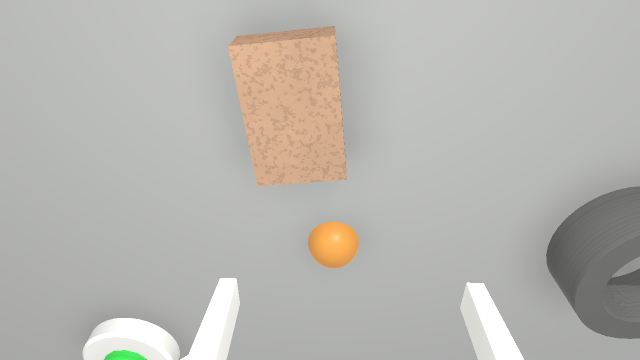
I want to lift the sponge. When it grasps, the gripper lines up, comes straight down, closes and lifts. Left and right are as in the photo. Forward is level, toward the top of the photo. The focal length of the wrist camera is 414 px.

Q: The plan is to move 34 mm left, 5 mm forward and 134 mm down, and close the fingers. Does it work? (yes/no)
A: no
